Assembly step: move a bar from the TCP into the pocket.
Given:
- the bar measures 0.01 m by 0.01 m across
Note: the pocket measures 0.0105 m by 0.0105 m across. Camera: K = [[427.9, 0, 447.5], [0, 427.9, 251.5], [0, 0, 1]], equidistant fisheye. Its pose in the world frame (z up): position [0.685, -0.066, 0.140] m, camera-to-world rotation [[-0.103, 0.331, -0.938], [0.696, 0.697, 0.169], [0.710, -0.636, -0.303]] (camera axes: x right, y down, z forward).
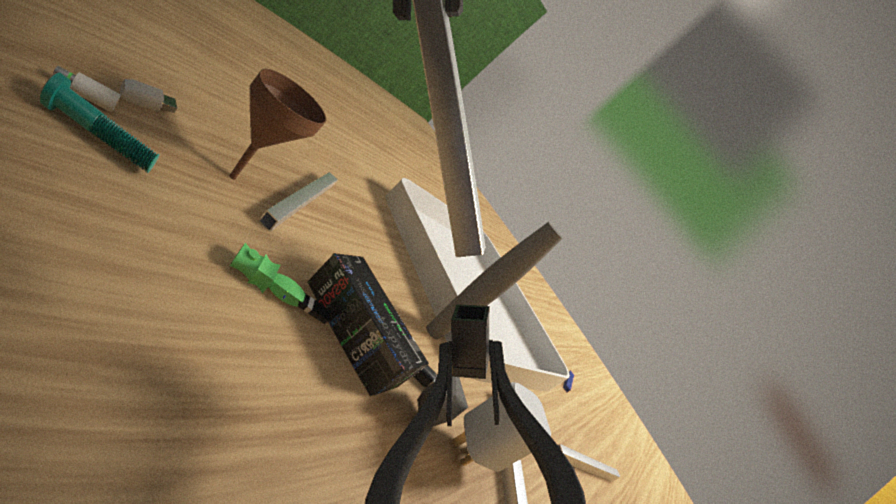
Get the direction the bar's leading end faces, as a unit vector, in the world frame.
[0.05, 0.82, -0.57]
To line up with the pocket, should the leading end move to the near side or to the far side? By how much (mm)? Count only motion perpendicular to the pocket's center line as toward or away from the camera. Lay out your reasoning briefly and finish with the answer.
Leading end at (470, 252), pocket at (470, 312)
Gap along the axis ≈ 24.7 mm
Pushed straight in, it lands at (471, 312)
Its miss has a component of 0.1 px to the near side
Scale that way ≈ 1.19 px/mm
Offset = 0.1 / 1.19 = 0.1 mm
So: 0.1 mm to the far side
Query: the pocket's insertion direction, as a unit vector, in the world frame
[0.00, 0.73, -0.68]
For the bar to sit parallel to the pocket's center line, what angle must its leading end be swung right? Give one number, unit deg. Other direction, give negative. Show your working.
Leading end at (470, 252)
50 mm back along its center line: (448, 113)
If it were straight, that would be at (468, 112)
The difference has a component of 20.0 px left
At about 2.94 px/mm, that's 20.0 / 2.94 = 6.8 mm
Its rear end leans asin(6.8 / 50) = 8° that way, so its leading end points right
So: -8
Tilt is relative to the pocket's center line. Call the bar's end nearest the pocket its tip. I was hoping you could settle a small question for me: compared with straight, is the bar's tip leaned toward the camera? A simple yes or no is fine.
Yes
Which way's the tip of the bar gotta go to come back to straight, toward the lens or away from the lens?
Away
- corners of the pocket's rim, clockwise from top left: (459, 306), (485, 307), (483, 319), (455, 318)
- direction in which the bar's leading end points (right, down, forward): [0.16, 0.95, 0.27]
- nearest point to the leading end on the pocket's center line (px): (470, 252)
